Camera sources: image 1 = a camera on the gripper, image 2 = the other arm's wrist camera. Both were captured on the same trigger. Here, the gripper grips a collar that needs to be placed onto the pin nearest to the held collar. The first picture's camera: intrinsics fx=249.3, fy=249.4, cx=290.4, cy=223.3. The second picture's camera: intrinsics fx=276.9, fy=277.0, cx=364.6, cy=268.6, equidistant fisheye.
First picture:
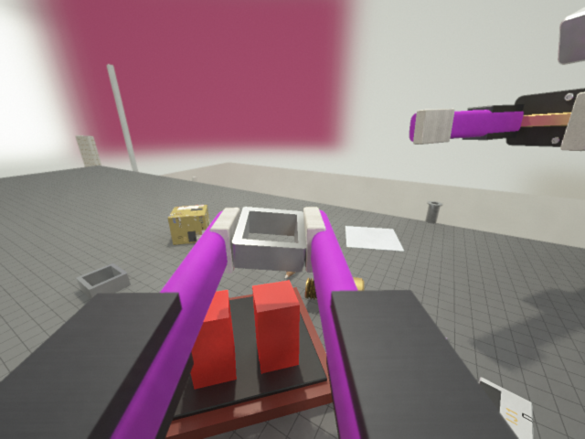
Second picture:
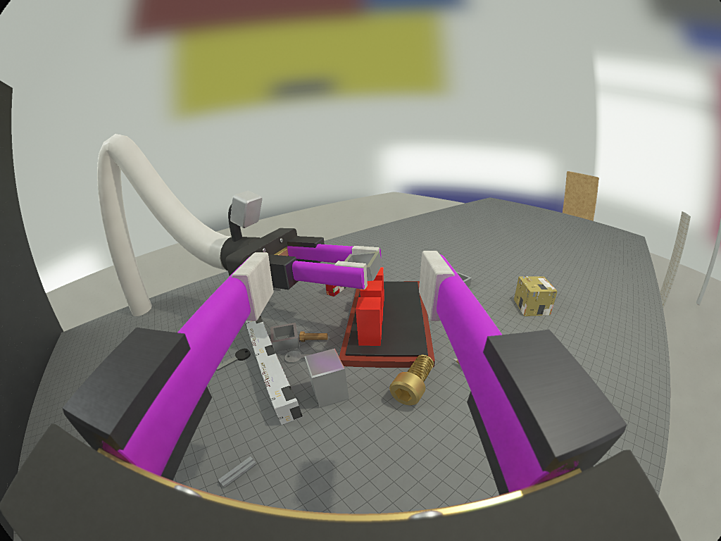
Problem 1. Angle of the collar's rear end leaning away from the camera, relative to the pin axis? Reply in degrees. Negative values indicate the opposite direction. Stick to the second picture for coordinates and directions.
-1.6
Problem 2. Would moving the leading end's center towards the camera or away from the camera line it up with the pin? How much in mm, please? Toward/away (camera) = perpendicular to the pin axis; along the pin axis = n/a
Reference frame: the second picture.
3 mm towards
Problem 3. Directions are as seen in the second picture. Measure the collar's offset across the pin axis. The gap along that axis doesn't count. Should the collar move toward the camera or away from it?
toward
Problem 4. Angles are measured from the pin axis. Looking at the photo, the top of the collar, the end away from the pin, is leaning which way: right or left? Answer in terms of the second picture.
left
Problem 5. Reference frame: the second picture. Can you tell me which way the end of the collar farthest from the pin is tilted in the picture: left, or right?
Left
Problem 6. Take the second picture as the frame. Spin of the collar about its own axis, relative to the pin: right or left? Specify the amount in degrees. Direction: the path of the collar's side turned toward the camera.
13.6° left
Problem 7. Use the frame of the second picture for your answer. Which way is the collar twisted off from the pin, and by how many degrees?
Clockwise, 13.6°
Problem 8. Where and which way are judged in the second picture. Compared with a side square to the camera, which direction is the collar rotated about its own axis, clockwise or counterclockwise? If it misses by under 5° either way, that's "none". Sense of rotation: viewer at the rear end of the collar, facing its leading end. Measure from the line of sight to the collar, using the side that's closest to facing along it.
Clockwise
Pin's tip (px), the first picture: [274, 294]
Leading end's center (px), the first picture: [270, 248]
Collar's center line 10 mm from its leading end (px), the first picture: [271, 233]
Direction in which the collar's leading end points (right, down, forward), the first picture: [-0.10, 0.84, 0.54]
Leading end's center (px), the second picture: [362, 273]
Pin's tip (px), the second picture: [368, 303]
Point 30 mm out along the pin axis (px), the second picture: [367, 278]
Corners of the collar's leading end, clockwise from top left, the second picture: [353, 266], [382, 263], [373, 280], [342, 282]
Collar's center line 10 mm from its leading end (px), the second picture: [360, 264]
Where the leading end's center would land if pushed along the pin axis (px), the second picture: [364, 302]
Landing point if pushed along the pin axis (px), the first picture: [272, 300]
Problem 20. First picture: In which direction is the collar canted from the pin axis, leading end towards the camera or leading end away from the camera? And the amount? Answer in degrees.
10.7° away
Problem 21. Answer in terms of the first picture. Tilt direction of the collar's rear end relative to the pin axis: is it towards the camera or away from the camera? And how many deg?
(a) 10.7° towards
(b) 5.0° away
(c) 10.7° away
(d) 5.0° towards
a
